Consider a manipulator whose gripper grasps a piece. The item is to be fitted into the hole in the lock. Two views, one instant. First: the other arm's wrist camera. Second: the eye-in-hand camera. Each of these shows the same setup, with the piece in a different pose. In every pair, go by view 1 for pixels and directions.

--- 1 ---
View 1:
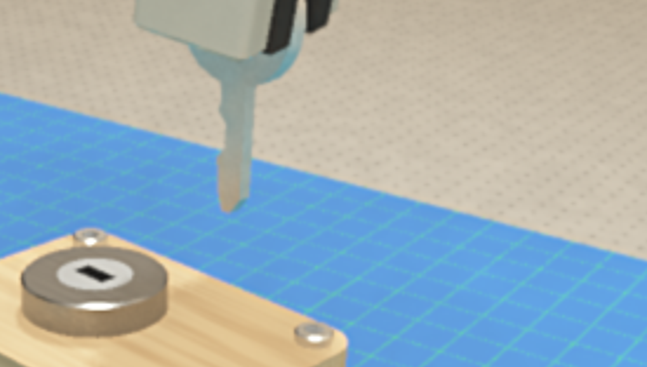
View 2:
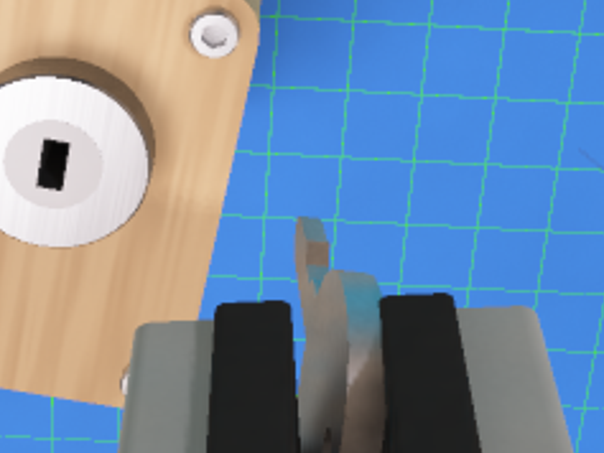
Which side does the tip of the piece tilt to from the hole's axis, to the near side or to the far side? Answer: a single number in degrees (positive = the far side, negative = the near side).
-3
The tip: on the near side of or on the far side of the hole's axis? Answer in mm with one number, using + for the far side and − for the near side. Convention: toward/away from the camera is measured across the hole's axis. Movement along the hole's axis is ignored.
22.2

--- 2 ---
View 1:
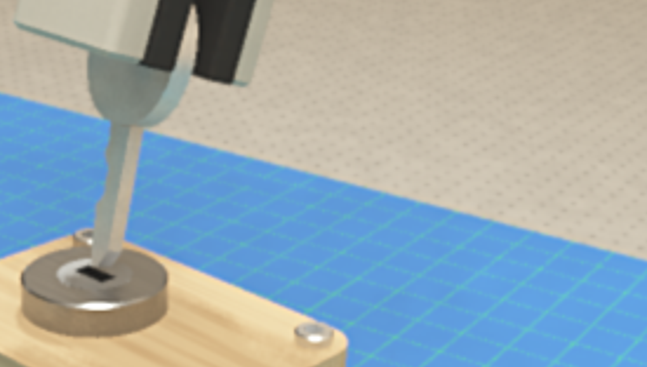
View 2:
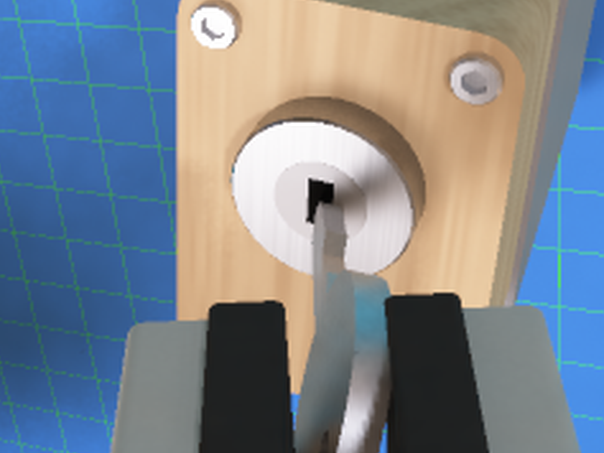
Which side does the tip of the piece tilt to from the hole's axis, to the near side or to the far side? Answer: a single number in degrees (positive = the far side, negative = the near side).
-17
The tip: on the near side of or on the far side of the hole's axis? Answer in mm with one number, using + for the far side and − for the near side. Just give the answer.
0.9

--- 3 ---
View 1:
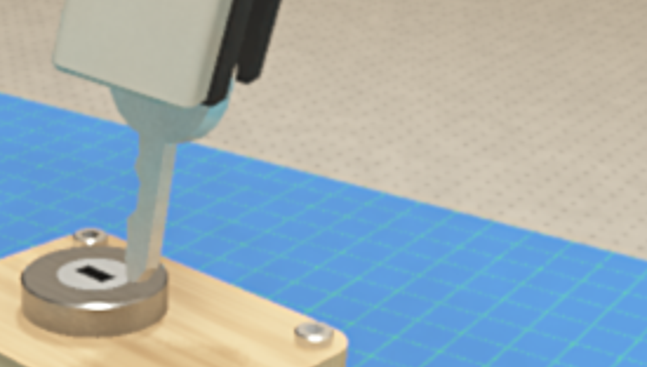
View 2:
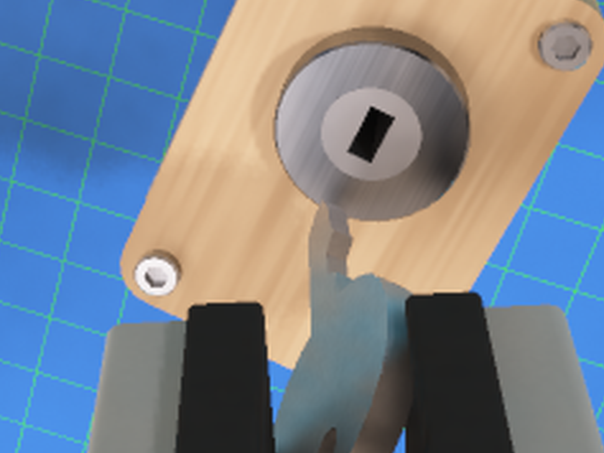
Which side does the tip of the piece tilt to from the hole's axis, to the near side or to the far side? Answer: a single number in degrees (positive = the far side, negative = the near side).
-5
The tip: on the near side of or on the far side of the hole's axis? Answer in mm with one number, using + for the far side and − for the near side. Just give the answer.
-7.9

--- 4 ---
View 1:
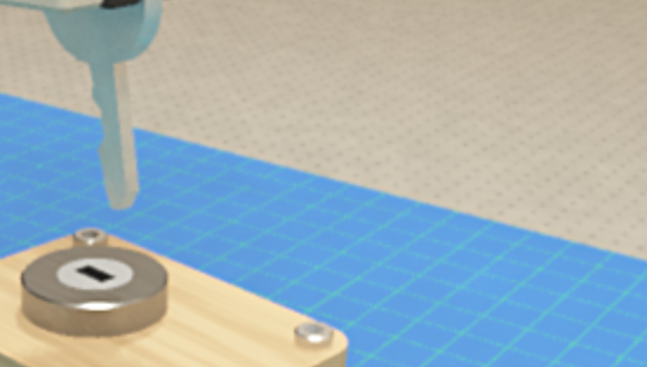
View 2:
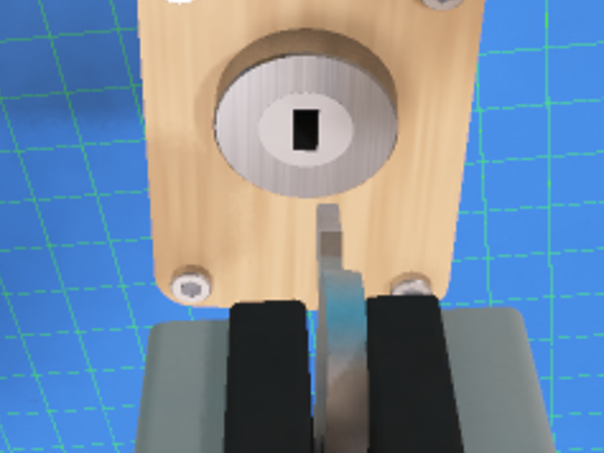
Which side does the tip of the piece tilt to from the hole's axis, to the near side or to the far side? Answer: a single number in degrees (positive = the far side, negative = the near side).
-9

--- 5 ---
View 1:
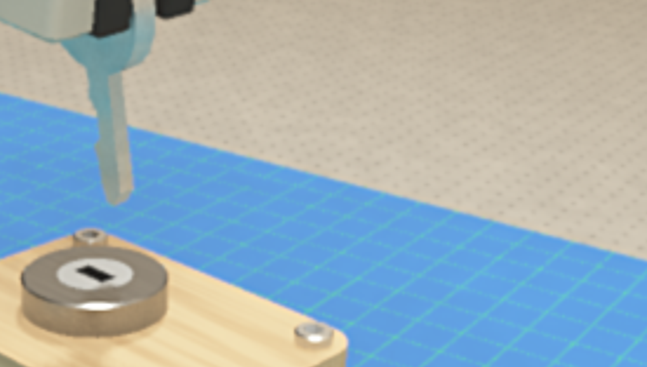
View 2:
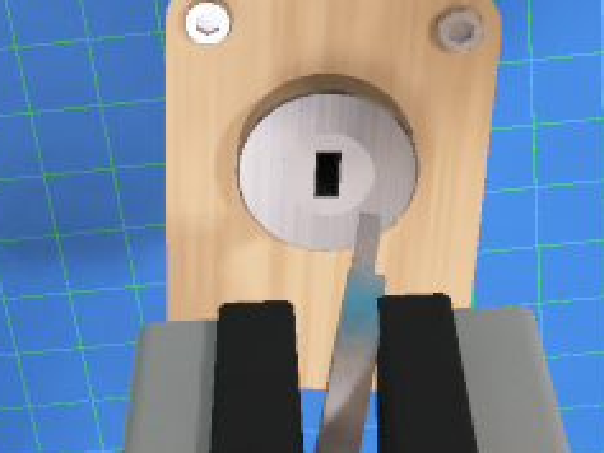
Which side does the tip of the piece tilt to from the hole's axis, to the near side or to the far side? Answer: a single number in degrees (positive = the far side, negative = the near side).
5
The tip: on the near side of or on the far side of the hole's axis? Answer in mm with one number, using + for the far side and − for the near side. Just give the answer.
3.1

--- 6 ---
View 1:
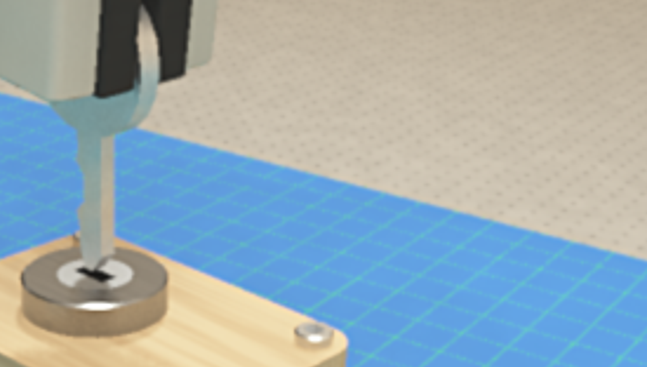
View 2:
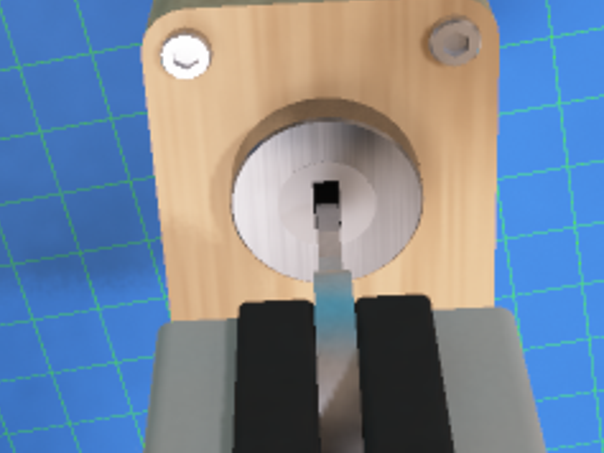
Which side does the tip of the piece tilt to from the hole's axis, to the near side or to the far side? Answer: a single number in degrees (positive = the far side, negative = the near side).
0
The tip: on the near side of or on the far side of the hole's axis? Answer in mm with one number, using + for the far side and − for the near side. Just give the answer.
0.0
